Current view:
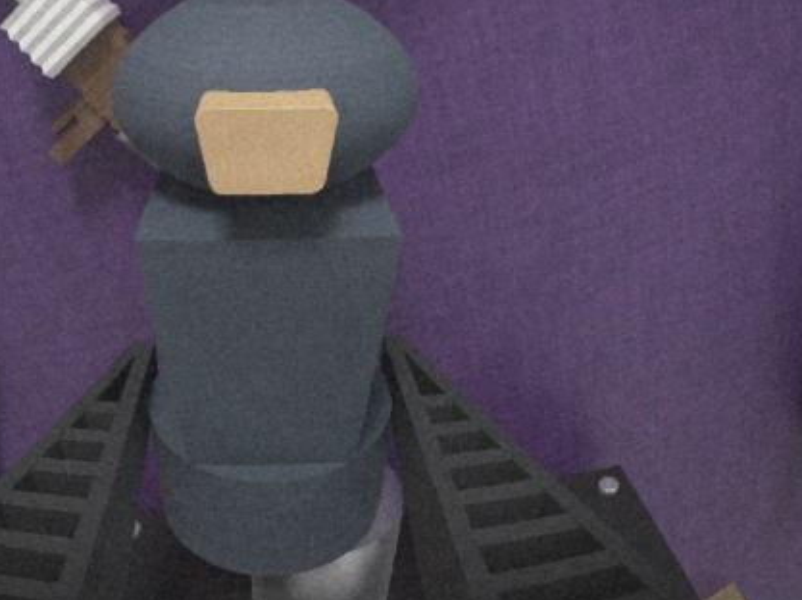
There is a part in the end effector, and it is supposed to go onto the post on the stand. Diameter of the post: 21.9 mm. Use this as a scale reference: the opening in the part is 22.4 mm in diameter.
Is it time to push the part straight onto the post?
Not yet. Shift the part 7.5 mm right. Then push it straight on.

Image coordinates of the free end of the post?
(325, 494)

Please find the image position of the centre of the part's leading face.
(271, 493)

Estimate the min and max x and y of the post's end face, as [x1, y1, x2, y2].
[247, 443, 403, 554]

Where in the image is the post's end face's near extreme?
(326, 554)

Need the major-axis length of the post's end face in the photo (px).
157

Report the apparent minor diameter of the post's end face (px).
111

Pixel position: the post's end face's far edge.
(324, 443)

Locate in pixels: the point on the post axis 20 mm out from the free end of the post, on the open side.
(330, 391)

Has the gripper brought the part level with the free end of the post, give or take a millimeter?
Yes

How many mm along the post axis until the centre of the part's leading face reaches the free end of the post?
0.4 mm

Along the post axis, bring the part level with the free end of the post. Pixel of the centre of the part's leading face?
(271, 495)

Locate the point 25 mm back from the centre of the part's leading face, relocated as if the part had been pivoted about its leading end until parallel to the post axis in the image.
(268, 358)
